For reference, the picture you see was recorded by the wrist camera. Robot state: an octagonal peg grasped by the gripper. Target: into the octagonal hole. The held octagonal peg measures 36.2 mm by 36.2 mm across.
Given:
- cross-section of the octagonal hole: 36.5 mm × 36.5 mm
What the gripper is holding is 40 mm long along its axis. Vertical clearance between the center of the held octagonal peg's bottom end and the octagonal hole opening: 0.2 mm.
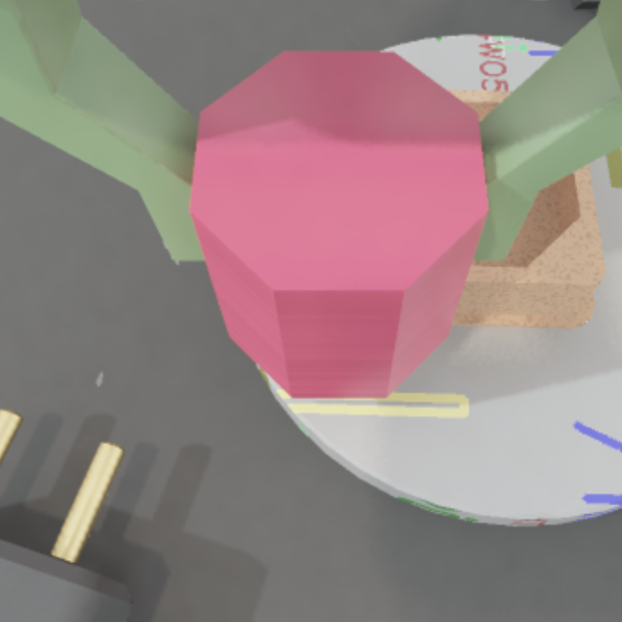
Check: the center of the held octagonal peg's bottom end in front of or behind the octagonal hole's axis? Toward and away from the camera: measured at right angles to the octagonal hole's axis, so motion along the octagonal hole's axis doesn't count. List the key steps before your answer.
Bottom at [338, 294], octagonal hole at [477, 178]
Gap along the axis ≈ 0.2 mm
Pushed straight in, it lands at [338, 294]
Its miss has a component of 136.7 px toward the viewer
Scale that way ≈ 4.87 px/mm
Offset = 136.7 / 4.87 = 28.1 mm
Answer: in front
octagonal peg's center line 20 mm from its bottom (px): [338, 237]
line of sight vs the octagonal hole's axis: 35°
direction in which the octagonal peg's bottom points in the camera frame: [0.00, 0.51, 0.86]
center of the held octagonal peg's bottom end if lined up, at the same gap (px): [477, 178]
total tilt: 0°
